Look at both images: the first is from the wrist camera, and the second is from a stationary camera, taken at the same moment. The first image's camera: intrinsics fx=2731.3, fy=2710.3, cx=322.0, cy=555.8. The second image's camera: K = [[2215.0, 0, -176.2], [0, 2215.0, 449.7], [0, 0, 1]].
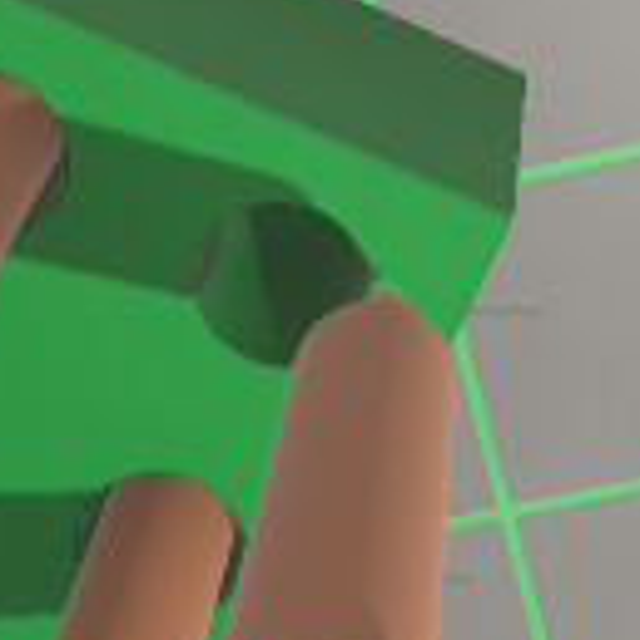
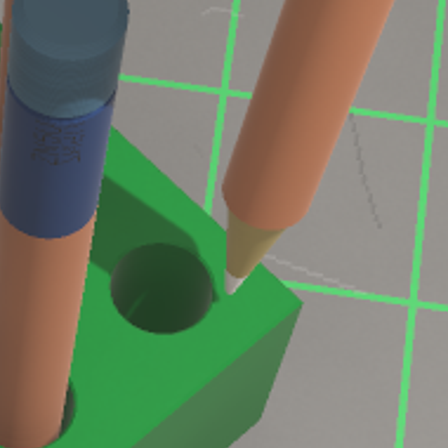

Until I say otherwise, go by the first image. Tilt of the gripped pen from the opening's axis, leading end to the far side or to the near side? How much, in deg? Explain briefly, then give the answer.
If it were straight, the gripped pen would be seen about 21° from end-on
It's seen about 15° from end-on
Its rear end leans 21 - 15 = 6° to the near side, so its leading end points to the far side
Final answer: 6 deg to the far side
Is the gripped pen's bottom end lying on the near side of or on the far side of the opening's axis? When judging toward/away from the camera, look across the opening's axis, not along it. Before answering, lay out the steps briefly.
The first image: leading end at (388, 290), opening at (280, 286)
The second image: leading end at (229, 290), opening at (161, 286)
Let g be the gap along the axis, d the offset away from the first image's camera, and s the offset to the right in the first image
s ≈ 7.8 mm
In the first image it looks -2.0 mm out along the axis: 0.37 g + 0.93 d - 0.05 s = -2.0
In the second image it looks 1.4 mm out along the axis: 0.47 g - 0.81 d - 0.35 s = 1.4
Solving: g = 3.4 mm, d = -3.1 mm
Final answer: near side
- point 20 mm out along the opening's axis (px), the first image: (249, 390)
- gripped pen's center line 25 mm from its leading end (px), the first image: (372, 391)
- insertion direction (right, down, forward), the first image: [0.09, -0.44, 0.89]
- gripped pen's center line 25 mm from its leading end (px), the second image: (272, 177)
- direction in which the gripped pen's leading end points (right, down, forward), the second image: [-0.04, 0.46, 0.88]
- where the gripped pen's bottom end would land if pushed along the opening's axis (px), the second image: (226, 303)
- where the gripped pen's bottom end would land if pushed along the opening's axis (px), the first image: (392, 274)
